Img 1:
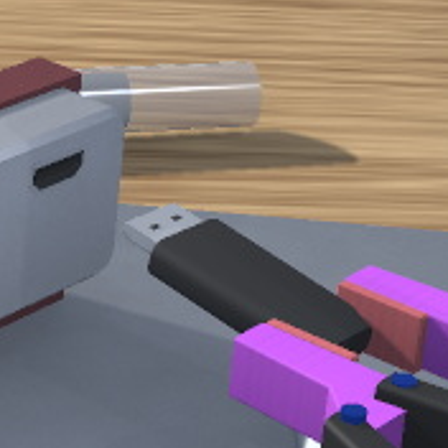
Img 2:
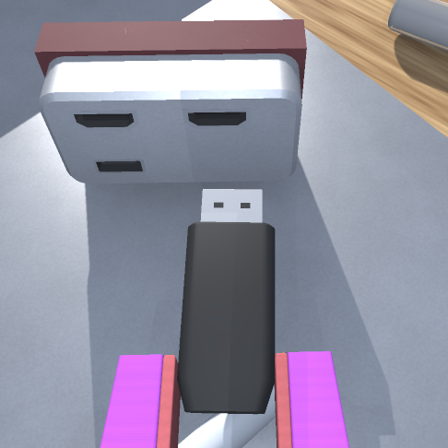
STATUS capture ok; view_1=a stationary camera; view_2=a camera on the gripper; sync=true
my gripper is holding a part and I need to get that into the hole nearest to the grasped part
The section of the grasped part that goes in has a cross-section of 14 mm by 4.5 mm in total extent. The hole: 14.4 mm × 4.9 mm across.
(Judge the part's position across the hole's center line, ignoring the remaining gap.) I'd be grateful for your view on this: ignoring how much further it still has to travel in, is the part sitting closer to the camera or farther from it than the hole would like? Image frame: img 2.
farther

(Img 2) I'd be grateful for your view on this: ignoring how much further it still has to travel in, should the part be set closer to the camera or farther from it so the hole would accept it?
closer

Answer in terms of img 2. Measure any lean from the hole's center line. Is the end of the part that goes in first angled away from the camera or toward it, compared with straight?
toward

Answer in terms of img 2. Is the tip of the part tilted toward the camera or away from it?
toward

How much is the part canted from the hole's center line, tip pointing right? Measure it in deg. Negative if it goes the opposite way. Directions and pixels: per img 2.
1

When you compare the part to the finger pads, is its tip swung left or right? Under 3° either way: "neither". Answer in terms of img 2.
neither

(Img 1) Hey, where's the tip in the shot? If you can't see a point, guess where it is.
(146,221)

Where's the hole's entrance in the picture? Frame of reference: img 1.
(58,171)

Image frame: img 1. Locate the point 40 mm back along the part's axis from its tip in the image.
(307,326)

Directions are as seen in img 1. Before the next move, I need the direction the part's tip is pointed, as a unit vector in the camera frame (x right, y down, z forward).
[-0.76, -0.44, 0.47]

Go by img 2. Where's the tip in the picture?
(232,192)

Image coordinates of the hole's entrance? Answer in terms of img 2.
(217,119)

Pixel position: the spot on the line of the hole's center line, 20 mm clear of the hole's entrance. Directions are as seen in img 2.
(215,183)

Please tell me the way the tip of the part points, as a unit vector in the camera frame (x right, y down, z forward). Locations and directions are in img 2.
[0.02, -0.90, 0.43]

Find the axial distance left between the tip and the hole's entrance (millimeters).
19.3 mm

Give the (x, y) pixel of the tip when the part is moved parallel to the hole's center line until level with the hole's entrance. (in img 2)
(233,131)

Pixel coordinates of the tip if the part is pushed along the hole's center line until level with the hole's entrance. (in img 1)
(69,189)

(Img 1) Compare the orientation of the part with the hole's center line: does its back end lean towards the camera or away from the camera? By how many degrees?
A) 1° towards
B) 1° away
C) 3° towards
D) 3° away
D
